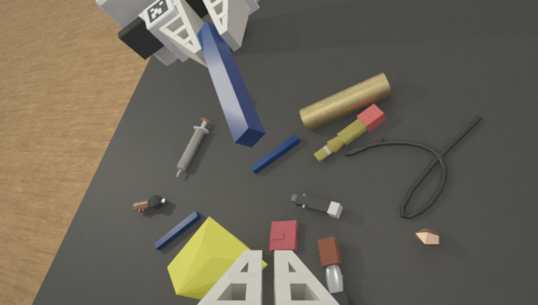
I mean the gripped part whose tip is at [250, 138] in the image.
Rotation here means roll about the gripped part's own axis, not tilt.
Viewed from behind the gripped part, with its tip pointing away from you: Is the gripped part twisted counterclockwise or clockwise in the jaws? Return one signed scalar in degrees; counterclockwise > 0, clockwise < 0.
-21
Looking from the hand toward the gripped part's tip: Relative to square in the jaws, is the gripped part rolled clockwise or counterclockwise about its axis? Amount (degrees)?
21° clockwise
